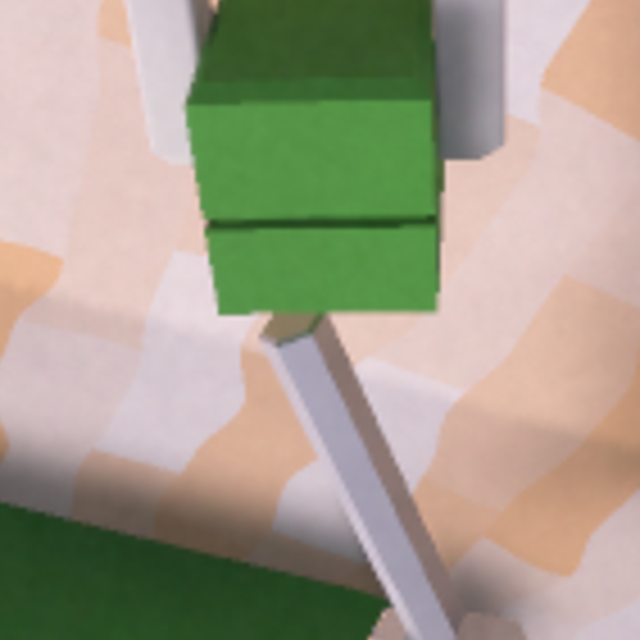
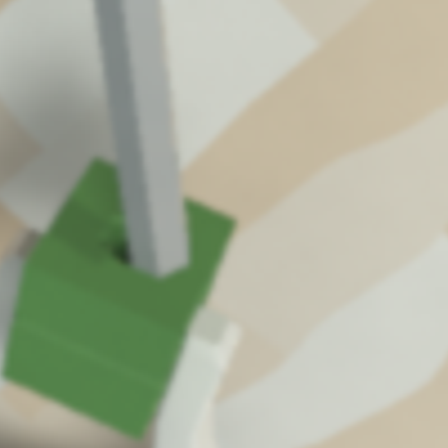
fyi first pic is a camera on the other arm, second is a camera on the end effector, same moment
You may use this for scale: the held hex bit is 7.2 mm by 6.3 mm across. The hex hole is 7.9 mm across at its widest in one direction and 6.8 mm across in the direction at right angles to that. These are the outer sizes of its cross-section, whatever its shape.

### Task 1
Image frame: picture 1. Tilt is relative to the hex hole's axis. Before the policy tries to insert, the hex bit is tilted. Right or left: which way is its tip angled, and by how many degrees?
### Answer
Left, 16 degrees

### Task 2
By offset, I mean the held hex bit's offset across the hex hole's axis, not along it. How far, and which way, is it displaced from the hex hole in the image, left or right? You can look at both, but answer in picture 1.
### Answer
5.3 mm left

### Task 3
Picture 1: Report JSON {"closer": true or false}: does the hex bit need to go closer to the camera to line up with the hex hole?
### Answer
{"closer": false}

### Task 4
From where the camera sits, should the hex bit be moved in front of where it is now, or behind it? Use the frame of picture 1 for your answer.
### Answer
behind

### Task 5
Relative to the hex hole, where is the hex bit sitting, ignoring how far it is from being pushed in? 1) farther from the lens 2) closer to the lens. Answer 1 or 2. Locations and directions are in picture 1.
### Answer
2

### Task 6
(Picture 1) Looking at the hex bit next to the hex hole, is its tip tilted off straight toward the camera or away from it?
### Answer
Its tip is tilted off away from the camera.

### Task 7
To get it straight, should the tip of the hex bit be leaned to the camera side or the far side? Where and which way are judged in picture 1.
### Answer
Lean it 9° to the camera side.

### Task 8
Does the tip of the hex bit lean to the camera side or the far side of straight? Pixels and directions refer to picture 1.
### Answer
It leans to the far side, by 9°.
